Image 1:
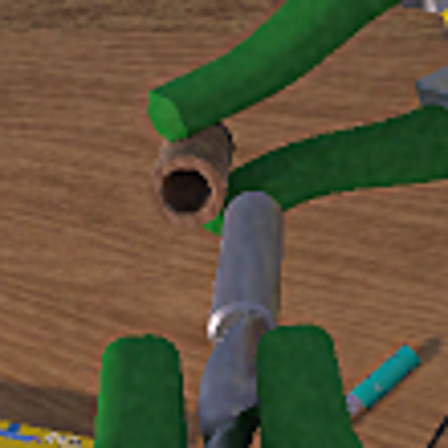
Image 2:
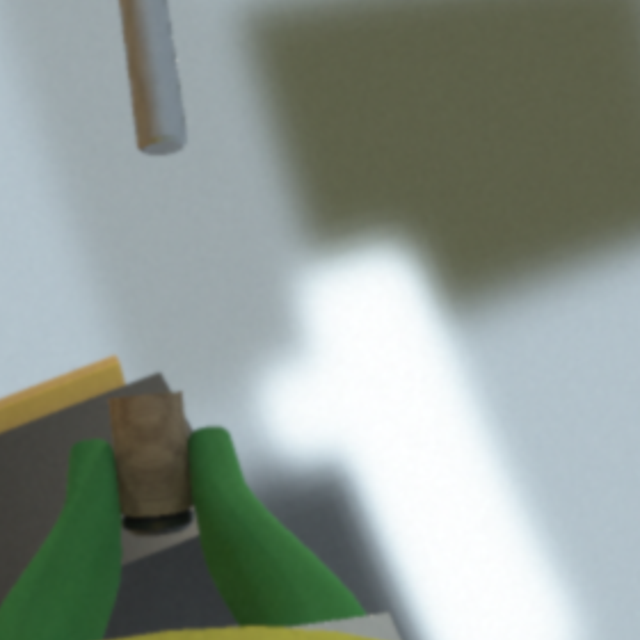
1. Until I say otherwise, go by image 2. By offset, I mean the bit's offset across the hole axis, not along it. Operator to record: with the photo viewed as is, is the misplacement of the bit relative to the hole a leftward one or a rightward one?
Rightward
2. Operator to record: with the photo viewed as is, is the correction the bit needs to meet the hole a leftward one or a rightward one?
Leftward
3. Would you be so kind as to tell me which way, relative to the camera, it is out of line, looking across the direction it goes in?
Toward the camera
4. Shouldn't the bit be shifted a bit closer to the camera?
No
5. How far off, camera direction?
16.7 mm too close to the camera.
